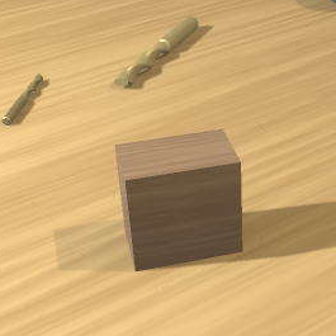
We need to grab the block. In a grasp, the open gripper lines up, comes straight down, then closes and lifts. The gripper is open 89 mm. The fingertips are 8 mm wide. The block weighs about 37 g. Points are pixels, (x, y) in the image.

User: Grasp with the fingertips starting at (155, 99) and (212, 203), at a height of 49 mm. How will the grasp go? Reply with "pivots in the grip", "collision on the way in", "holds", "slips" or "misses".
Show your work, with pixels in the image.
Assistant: Way in: clear.
Between the pads: nothing. They close 4 mm short of it.
Answer: misses
